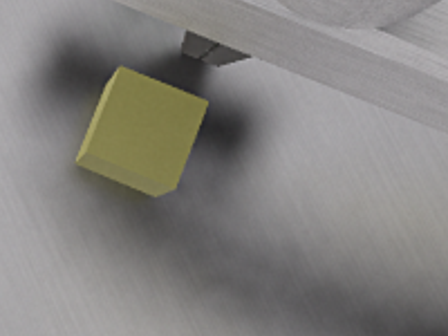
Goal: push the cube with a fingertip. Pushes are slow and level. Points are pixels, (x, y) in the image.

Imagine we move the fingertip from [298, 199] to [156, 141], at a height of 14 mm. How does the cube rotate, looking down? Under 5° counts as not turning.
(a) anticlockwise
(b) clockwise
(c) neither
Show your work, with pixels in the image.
In the image, it goes mostly left.
The center of mass is at [138, 133].
The push's line passes through the center of mass.
Pushing left, through the center of mass, slides it with almost no turn.
Answer: c
